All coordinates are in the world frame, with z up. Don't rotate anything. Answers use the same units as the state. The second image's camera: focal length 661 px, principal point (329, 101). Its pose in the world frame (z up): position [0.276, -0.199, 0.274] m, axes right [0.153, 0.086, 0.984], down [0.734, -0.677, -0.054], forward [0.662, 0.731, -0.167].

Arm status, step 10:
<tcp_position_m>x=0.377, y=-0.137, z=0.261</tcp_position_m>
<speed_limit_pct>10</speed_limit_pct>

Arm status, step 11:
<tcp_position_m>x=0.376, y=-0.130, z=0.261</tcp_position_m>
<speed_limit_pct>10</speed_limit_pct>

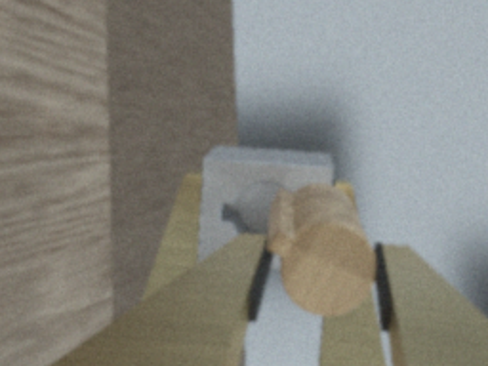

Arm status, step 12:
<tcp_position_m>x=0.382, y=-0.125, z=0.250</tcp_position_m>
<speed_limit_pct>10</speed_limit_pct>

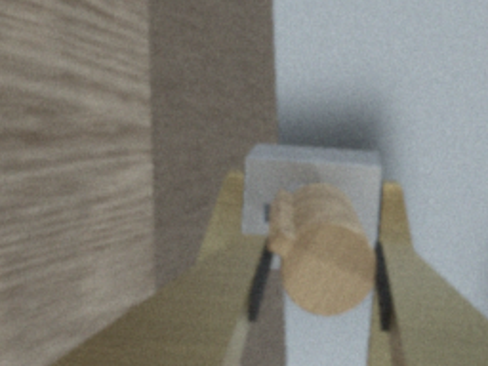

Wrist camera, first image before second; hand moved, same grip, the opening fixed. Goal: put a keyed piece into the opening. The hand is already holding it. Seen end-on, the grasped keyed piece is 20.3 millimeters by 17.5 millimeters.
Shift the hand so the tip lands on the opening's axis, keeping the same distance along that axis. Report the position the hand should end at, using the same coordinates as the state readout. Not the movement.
x=0.383, y=-0.127, z=0.248
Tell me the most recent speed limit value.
10%
